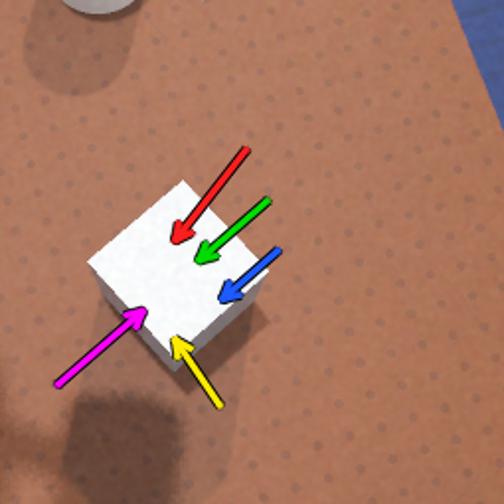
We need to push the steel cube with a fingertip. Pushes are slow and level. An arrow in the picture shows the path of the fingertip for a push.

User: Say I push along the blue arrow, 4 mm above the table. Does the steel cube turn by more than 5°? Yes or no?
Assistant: Yes
